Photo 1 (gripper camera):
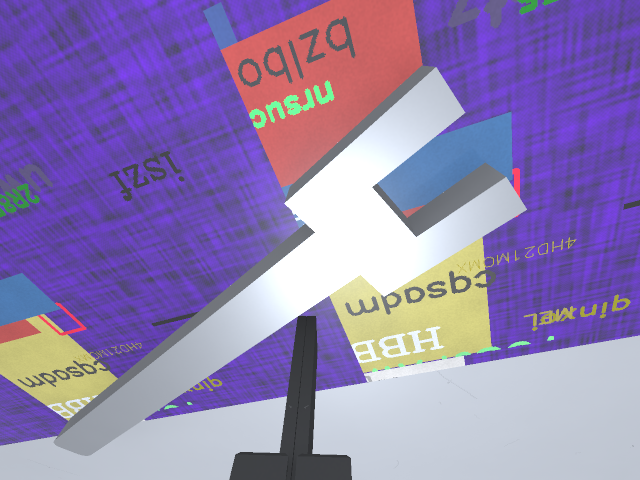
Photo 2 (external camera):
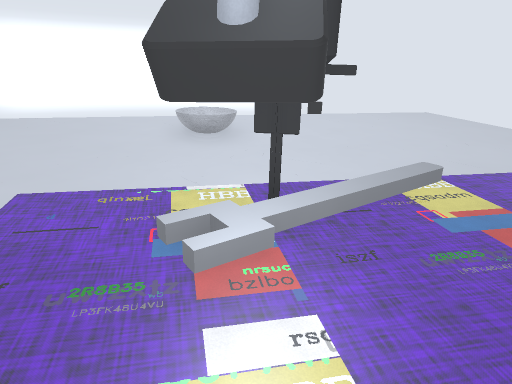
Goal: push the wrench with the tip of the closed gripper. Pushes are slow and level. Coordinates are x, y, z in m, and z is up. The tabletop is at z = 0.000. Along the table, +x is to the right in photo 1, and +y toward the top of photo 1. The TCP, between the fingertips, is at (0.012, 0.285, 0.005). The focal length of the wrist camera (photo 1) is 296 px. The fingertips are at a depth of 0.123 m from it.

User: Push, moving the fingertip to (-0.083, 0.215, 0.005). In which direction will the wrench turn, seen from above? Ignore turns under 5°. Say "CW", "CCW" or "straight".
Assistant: straight

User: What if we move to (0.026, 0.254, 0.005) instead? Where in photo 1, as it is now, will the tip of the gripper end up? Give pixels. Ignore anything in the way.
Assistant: (340, 379)

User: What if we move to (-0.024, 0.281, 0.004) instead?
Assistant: (224, 335)
